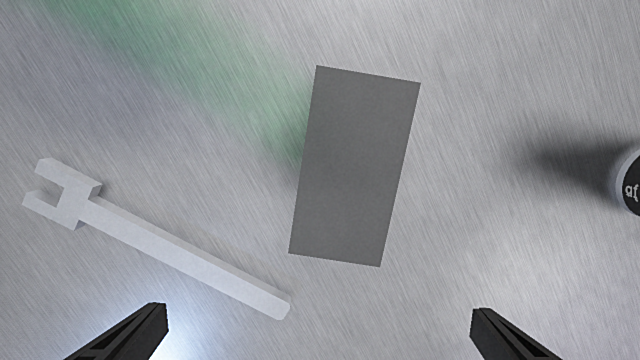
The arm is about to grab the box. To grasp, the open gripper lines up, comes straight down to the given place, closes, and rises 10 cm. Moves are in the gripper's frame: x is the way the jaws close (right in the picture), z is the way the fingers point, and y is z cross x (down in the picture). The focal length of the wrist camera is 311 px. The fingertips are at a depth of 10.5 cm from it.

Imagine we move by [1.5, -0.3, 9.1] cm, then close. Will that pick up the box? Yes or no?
No
